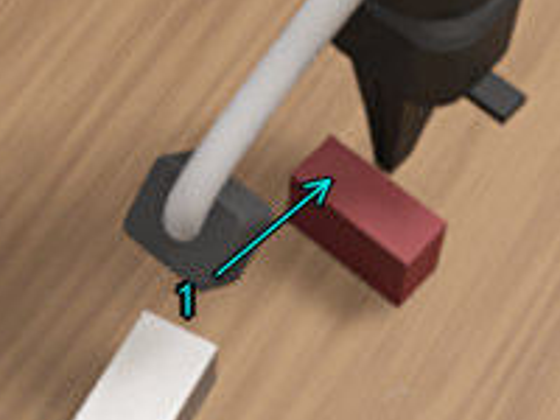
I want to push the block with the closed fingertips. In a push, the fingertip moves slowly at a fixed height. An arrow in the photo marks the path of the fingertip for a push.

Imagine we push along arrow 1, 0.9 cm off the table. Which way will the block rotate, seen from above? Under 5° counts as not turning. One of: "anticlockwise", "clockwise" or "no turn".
clockwise
